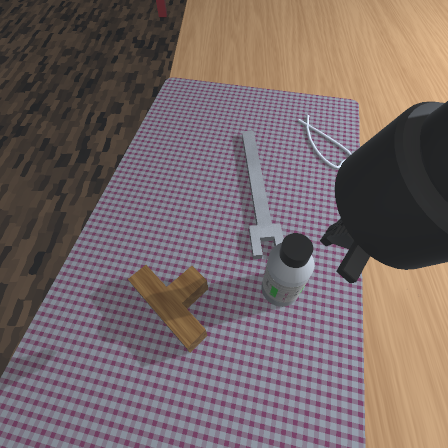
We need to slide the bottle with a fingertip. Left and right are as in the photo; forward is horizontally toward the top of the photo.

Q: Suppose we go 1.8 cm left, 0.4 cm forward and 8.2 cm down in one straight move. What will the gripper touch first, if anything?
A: The bottle
